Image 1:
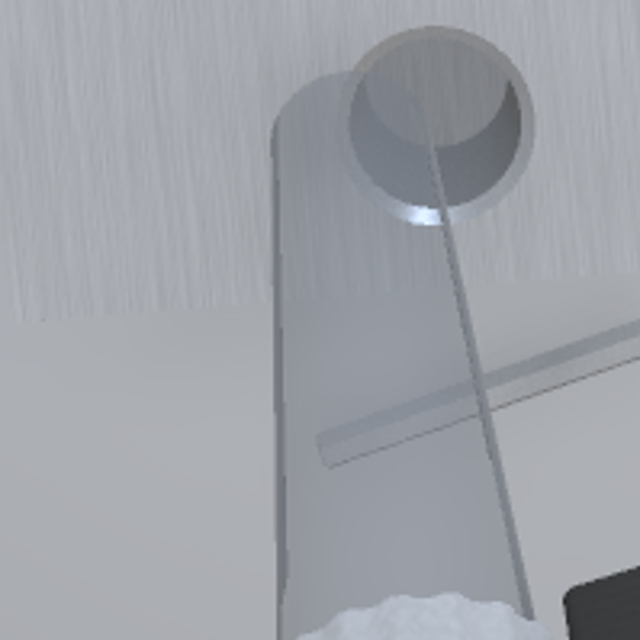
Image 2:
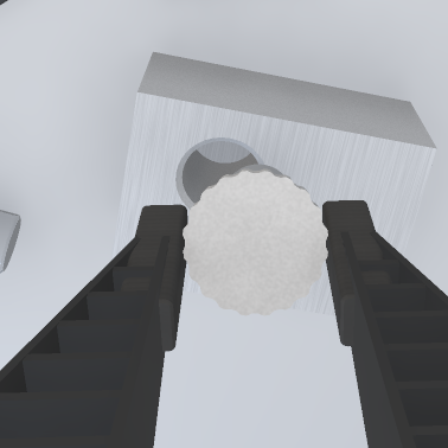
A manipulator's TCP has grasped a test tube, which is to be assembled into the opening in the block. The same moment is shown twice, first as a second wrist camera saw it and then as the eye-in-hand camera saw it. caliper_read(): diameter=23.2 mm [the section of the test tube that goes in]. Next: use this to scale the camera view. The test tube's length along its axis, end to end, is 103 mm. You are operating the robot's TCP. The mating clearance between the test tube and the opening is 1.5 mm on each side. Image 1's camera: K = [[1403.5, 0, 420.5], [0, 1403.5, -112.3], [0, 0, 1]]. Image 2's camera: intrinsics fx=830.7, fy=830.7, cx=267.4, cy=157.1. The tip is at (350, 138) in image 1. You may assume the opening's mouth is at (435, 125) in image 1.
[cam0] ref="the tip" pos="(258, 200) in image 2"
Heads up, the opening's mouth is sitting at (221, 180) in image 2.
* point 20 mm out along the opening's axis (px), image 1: (434, 155)
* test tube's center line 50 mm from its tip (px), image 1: (377, 372)
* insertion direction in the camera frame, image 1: [0.01, -0.03, 1.00]
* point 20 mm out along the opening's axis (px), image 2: (220, 207)
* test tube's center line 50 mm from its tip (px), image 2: (257, 216)
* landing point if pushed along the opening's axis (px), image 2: (257, 189)
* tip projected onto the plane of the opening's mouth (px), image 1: (354, 126)

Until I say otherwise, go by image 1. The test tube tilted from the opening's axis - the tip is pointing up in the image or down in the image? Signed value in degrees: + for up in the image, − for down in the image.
19

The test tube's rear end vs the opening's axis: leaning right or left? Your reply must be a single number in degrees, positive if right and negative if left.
7

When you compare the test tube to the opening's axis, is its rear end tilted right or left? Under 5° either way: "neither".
right
